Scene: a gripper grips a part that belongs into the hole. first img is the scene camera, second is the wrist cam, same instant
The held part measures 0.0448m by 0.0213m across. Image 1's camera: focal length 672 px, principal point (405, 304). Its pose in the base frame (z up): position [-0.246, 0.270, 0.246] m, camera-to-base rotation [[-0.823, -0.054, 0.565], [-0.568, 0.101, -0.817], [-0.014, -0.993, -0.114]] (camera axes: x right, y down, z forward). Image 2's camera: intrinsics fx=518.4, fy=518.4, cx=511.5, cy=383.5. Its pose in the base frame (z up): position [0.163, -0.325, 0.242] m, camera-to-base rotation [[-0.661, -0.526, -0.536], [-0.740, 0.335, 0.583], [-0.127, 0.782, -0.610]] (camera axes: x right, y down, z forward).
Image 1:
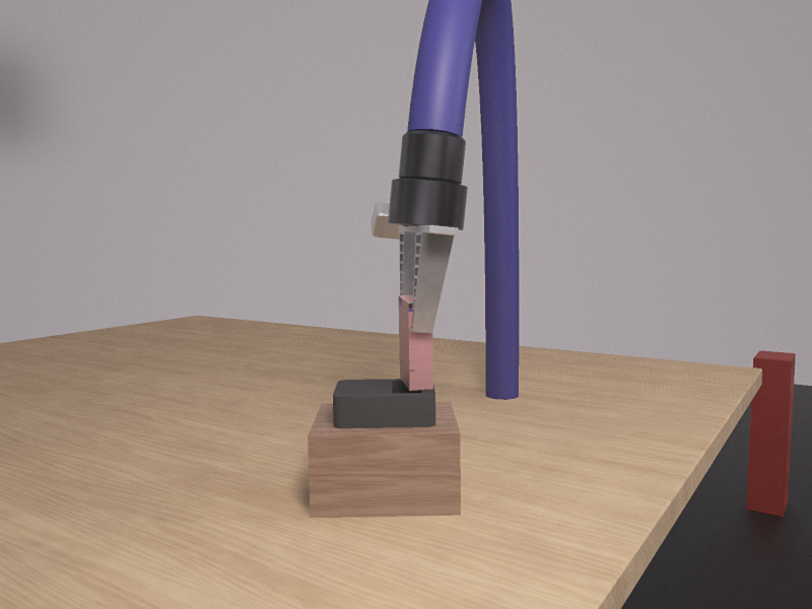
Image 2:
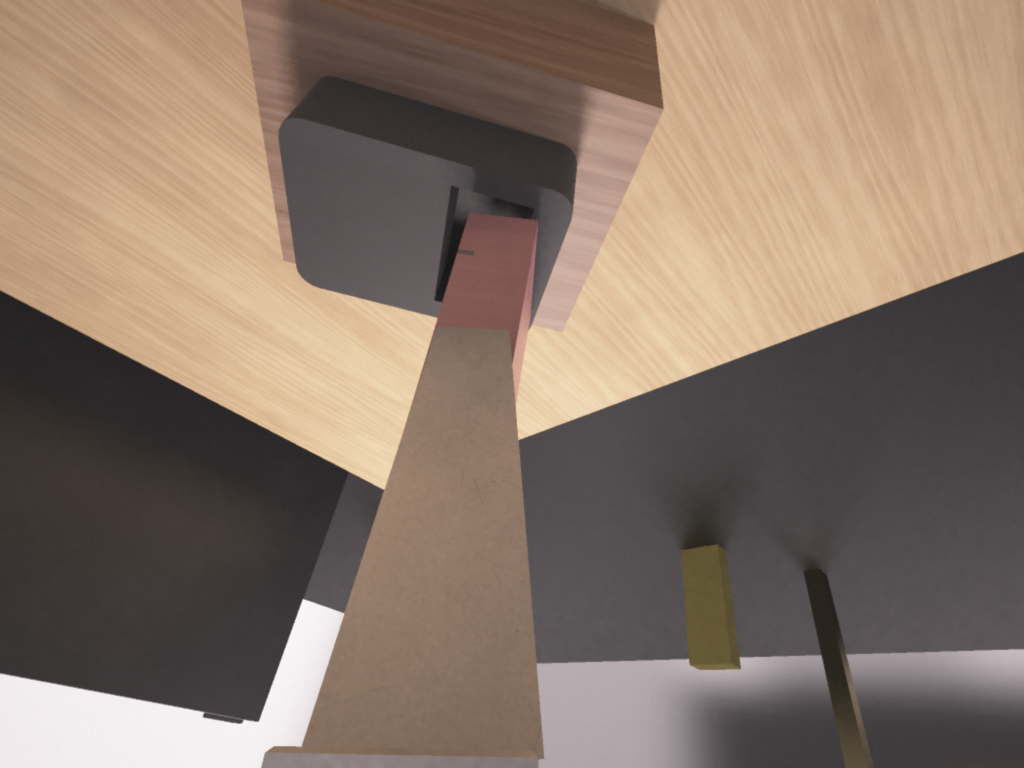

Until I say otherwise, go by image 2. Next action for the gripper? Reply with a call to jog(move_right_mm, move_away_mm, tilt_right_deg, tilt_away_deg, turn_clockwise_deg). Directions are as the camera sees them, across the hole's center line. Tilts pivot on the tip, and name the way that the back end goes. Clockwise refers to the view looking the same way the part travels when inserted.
jog(-8.8, 0.4, 0, -3, 11)
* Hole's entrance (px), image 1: (406, 386)
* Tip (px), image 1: (416, 383)
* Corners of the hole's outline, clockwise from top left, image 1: (392, 380), (419, 380), (421, 393), (391, 393)
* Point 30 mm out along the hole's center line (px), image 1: (406, 354)
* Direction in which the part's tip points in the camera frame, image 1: [0.02, 0.99, 0.17]
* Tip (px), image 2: (502, 270)
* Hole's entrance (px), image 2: (479, 259)
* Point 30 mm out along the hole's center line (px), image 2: (463, 320)
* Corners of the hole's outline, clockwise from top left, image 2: (451, 185), (534, 208), (501, 317), (434, 300)
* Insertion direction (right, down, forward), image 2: [0.13, -0.78, 0.61]
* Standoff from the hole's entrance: 3 mm
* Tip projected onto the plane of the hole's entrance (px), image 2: (504, 264)
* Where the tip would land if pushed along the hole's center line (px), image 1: (416, 386)
